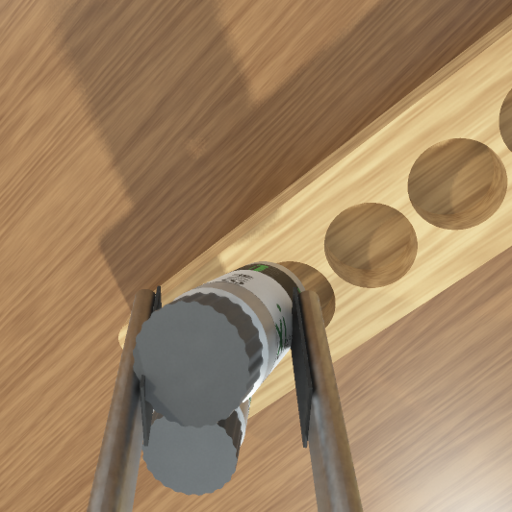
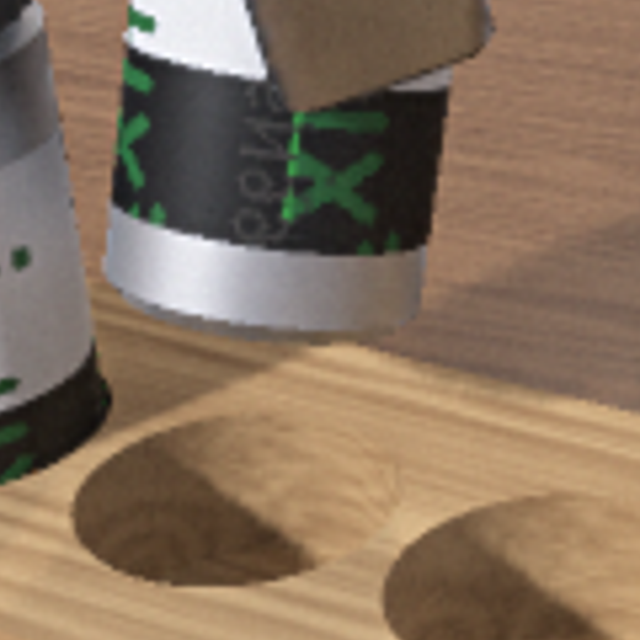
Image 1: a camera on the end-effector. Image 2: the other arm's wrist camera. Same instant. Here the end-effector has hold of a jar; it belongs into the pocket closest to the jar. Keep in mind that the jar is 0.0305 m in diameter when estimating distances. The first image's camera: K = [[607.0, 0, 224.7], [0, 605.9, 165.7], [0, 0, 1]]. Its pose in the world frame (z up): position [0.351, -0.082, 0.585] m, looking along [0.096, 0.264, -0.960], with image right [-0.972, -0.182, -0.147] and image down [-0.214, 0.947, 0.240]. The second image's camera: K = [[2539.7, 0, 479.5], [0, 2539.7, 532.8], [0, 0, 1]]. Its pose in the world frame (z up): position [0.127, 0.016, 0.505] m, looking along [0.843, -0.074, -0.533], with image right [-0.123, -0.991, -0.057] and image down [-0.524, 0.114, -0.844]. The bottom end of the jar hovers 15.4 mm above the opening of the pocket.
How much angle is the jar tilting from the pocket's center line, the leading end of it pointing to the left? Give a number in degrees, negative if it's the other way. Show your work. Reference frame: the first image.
Leading end at (266, 305)
50 mm back along its center line: (220, 340)
If it were straight, that would be at (250, 391)
The difference has a component of 37.2 px to the left
At about 3.78 px/mm, that's 37.2 / 3.78 = 9.8 mm
Its tail end leans asin(9.8 / 50) = 11° that way, so its leading end points to the right
Final answer: -11
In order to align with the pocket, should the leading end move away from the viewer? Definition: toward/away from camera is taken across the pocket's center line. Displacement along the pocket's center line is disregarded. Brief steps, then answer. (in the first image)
The first image: leading end at (266, 305), pocket at (291, 302)
The second image: leading end at (260, 307), pocket at (237, 495)
Let g be the gap along the axis, d the offset away from the first image's camera, and s the offset to the right in the first image
s ≈ -8.5 mm
In the first image it looks 2.1 mm out along the axis: 0.45 g + 0.89 d + 0.04 s = 2.1
In the second image it looks 17.8 mm out along the axis: 0.86 g - 0.03 d - 0.51 s = 17.8
Solving: g = 15.5 mm, d = -5.1 mm
Final answer: yes
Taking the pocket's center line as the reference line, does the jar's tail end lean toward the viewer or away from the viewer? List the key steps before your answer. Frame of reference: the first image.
Leading end at (266, 305)
50 mm back along its center line: (220, 340)
If it were straight, that would be at (250, 391)
The difference has a component of 40.2 px toward the viewer
At about 3.33 px/mm, that's 40.2 / 3.33 = 12.1 mm
Its tail end leans asin(12.1 / 50) = 14° that way, so its leading end points away from the viewer
Final answer: toward
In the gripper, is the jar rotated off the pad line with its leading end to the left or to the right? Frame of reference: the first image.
right
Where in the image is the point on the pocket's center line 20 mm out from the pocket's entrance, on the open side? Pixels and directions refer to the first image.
(288, 329)
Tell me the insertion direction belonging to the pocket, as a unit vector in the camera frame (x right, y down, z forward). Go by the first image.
[0.15, -0.24, 0.96]
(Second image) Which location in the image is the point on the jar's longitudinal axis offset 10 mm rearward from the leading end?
(272, 206)
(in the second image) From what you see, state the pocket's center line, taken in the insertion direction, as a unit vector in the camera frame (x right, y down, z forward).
[0.06, 0.84, 0.53]
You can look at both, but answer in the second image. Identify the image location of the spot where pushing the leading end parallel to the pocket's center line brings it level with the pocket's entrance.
(276, 445)
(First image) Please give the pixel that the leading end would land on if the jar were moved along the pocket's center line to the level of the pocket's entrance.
(269, 285)
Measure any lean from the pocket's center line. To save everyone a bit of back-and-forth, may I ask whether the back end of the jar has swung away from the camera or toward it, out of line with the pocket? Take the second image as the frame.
Away
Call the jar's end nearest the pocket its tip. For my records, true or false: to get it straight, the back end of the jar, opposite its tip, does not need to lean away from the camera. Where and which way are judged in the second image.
True
